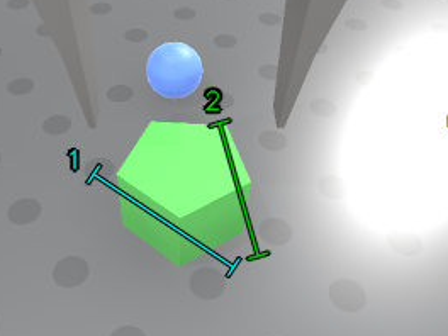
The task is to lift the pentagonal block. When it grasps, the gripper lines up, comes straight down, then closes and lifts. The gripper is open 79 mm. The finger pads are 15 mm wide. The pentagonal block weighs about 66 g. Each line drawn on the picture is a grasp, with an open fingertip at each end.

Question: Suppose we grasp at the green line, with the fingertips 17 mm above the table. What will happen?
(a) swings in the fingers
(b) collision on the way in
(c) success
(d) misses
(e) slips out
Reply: c
